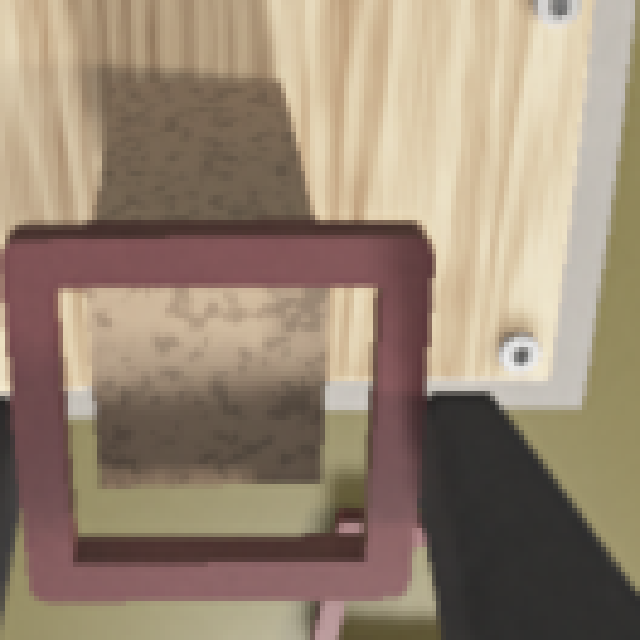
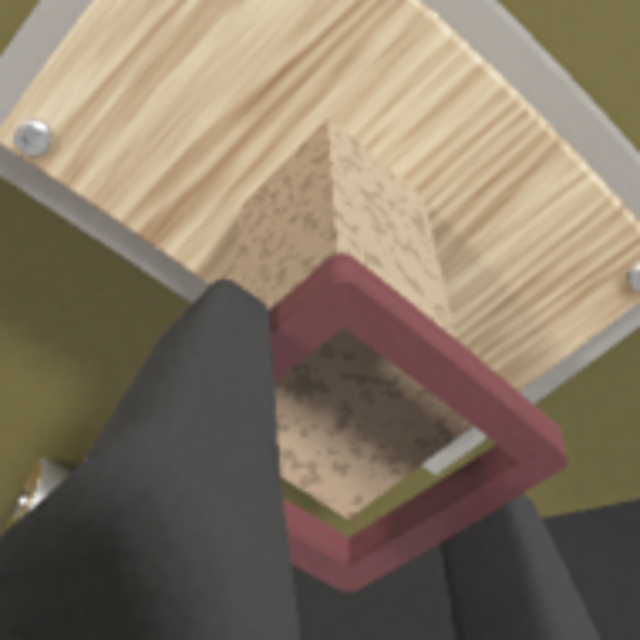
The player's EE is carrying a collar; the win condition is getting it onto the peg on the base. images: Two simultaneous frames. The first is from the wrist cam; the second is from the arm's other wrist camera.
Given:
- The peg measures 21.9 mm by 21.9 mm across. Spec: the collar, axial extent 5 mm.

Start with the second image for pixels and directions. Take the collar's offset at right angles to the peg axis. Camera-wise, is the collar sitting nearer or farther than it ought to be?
nearer
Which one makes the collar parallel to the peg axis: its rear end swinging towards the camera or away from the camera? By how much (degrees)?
towards, 3.8 degrees
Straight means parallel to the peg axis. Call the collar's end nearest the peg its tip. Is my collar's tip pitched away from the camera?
No.
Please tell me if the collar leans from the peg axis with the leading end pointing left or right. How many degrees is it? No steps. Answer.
right, 1.8 degrees
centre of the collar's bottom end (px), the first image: [218, 407]
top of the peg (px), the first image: [209, 388]
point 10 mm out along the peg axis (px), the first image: [212, 448]
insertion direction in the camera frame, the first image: [-0.03, -0.61, 0.79]
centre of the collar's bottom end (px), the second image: [346, 432]
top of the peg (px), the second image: [345, 430]
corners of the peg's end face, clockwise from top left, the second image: [216, 434], [341, 323], [474, 426], [347, 518]
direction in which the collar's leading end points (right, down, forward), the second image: [0.08, -0.77, 0.63]
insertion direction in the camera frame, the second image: [0.05, -0.73, 0.68]
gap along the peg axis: 2 mm
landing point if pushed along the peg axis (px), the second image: [346, 422]
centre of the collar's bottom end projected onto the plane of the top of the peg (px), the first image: [217, 397]
